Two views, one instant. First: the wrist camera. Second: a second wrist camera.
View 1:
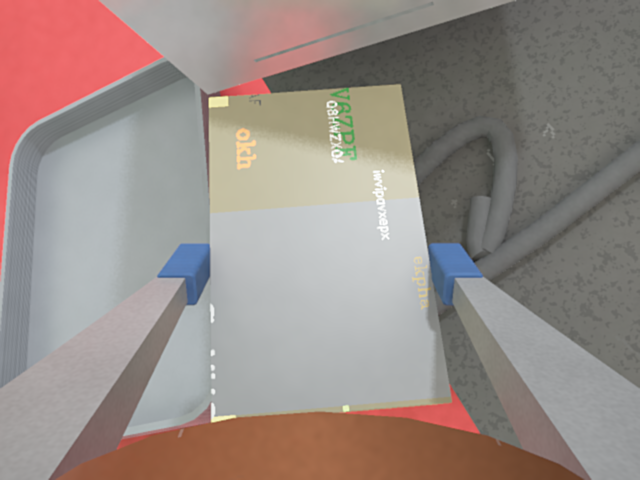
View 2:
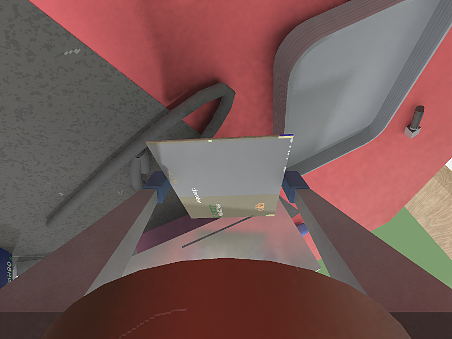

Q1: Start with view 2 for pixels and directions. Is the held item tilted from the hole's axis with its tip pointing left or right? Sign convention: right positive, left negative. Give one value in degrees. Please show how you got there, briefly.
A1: Tip at (232, 216)
50 mm back along its center line: (226, 182)
If it were straight, that would be at (232, 179)
The difference has a component of 6.8 px left
At about 2.06 px/mm, that's 6.8 / 2.06 = 3.3 mm
Its rear end leans asin(3.3 / 50) = 4° that way, so its tip points right
Answer: 4
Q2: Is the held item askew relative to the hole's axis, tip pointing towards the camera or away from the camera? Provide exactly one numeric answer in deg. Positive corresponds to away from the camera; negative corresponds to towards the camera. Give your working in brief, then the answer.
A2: If it were straight, the held item would be seen about 21° from end-on
It's seen about 19° from end-on
Its rear end leans 21 - 19 = 2° towards the camera, so its tip points away from the camera
Answer: 2
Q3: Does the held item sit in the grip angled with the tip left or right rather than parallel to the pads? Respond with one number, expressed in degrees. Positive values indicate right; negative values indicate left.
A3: 5
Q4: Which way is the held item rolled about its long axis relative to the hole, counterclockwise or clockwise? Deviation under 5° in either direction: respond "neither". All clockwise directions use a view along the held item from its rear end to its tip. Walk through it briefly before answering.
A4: Across its tip, its midline runs from (193, 217) to (271, 215)
Matched to the hole, that would run from (196, 233) to (267, 200)
So it's rolled about 24° clockwise
Answer: Clockwise
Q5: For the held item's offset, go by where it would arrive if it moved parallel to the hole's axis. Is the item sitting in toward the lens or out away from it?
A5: out
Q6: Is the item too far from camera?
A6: Yes
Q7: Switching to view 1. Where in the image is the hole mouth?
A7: (337, 34)
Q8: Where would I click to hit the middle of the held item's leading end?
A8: (305, 91)
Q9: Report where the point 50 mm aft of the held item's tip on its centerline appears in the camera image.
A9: (319, 260)
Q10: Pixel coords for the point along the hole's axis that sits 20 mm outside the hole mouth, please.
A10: (339, 95)
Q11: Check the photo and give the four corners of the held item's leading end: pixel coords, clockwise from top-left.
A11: (213, 96), (395, 84), (395, 86), (214, 98)
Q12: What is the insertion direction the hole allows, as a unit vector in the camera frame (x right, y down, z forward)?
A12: [-0.02, -0.95, 0.30]
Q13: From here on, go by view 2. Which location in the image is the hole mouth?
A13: (218, 230)
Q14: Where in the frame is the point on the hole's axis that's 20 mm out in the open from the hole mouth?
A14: (217, 220)
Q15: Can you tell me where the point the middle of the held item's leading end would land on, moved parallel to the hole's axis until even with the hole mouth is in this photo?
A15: (232, 224)
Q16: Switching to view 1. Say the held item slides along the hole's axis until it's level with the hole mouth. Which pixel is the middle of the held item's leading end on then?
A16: (304, 45)
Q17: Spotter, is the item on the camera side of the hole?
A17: No
